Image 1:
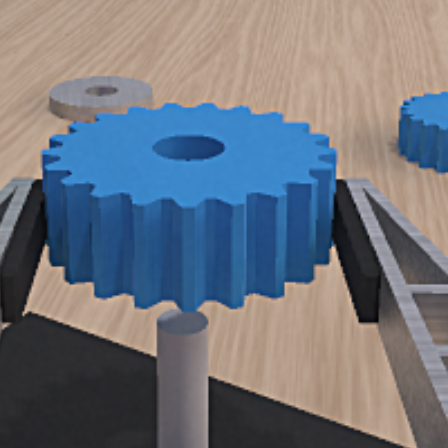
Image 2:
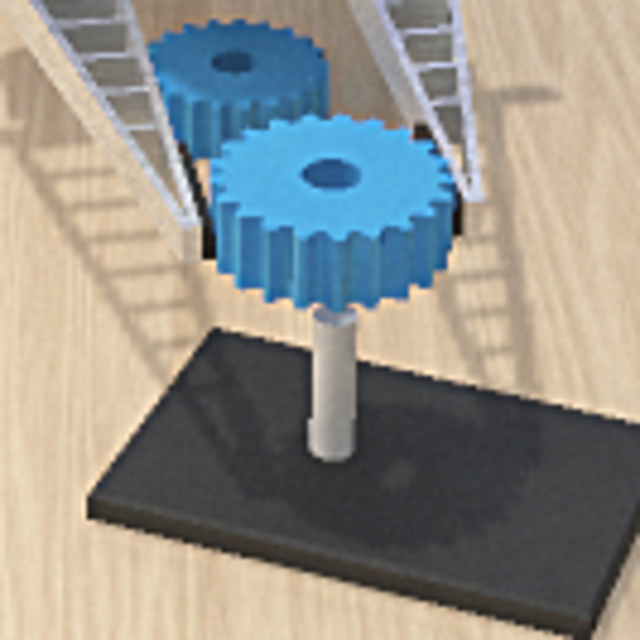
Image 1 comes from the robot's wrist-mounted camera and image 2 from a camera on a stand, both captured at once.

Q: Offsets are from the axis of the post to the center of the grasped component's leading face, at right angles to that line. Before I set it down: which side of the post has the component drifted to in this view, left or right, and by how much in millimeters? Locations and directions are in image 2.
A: Left, 1.0 millimeters

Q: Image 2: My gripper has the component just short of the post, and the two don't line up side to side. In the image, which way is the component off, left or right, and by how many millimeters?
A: Left, 1.0 mm
